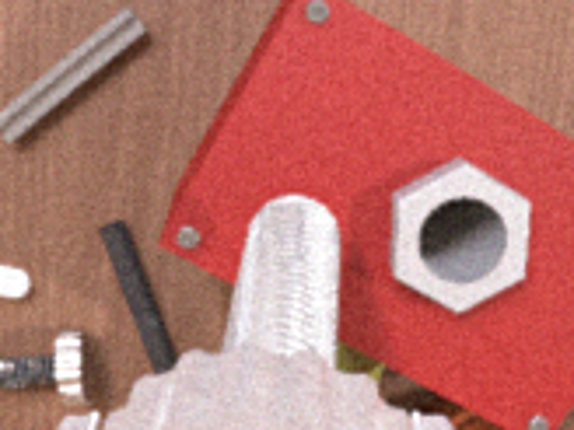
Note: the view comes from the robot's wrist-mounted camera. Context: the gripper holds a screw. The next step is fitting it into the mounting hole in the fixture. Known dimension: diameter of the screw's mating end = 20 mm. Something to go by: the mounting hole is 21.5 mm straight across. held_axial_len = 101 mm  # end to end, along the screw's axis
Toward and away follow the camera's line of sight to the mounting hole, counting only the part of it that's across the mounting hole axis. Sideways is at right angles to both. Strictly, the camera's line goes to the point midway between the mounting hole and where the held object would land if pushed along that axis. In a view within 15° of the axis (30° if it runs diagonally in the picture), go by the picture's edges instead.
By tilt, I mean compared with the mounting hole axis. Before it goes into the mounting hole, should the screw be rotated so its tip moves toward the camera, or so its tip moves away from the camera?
It should be rotated so its tip moves away from the camera.
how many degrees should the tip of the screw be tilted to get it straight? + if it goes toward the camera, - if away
-5°
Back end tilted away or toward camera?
away
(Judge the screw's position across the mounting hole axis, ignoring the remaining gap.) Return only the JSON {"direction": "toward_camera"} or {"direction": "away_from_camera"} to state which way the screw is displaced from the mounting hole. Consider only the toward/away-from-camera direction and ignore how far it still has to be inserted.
{"direction": "toward_camera"}
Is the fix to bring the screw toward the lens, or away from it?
Away from the lens, 20.2 mm.
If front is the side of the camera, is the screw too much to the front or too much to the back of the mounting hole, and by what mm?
Too much to the front, 20.2 mm.
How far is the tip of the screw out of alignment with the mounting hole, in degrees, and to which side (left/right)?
8 degrees, right
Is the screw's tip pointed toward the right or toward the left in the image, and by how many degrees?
Toward the right, 8°
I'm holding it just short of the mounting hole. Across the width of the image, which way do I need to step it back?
To the right.
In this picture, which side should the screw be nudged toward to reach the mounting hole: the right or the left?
It should be nudged toward the right.
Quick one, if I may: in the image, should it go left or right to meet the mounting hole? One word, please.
right
